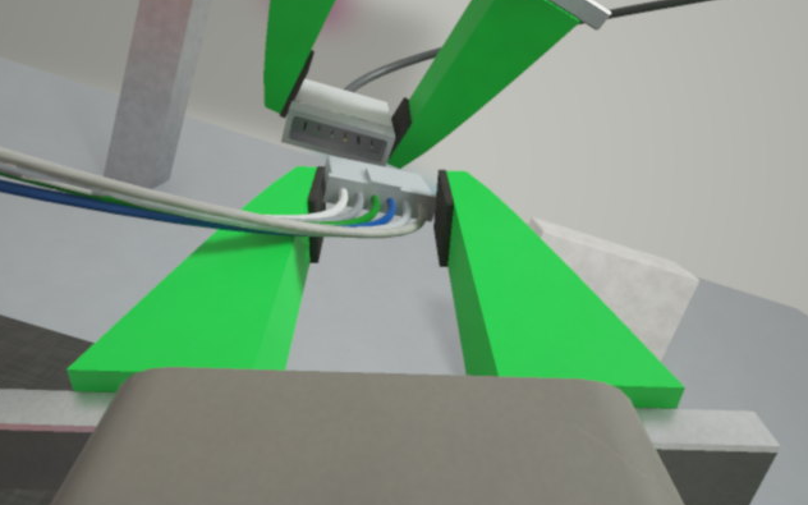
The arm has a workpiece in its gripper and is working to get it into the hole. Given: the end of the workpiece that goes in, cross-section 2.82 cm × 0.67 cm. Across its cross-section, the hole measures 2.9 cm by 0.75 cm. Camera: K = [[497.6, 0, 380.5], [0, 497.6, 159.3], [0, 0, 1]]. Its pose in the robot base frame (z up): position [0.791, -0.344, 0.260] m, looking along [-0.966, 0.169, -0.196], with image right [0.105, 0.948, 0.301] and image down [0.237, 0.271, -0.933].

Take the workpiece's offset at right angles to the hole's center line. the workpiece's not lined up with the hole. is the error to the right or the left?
to the right
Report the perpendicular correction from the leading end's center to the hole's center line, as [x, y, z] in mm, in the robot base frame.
[0.8, -11.8, 4.6]
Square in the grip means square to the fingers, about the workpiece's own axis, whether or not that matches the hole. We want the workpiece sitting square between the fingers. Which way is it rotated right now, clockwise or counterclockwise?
Right now it's rotated clockwise, by 14°.
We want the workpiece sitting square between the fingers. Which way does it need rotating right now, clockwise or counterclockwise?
It needs rotating counterclockwise, by 14°.
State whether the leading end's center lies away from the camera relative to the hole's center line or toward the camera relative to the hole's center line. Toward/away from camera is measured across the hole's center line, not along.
Away
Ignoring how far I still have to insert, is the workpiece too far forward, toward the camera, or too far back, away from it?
It's too far back.
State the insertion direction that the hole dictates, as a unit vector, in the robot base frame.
[-0.99, 0.00, 0.16]
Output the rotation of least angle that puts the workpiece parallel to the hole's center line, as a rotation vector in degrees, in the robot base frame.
[-1, 5, -5]
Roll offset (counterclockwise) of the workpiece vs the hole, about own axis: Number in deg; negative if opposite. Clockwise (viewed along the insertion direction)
1
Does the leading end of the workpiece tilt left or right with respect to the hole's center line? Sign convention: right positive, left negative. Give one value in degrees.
-6
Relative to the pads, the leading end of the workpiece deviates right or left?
Left
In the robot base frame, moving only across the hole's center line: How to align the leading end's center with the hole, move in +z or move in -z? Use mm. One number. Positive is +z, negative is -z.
4.6
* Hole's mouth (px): [338, 139]
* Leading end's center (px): [372, 175]
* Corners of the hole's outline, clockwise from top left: [293, 115], [388, 141], [380, 163], [287, 138]
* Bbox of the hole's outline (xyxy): [287, 115, 388, 163]
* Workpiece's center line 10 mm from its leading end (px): [377, 188]
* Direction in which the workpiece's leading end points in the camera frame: [-0.17, -0.32, 0.93]
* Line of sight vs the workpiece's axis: 23°
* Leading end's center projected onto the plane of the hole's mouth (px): [371, 164]
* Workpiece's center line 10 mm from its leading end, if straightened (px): [373, 190]
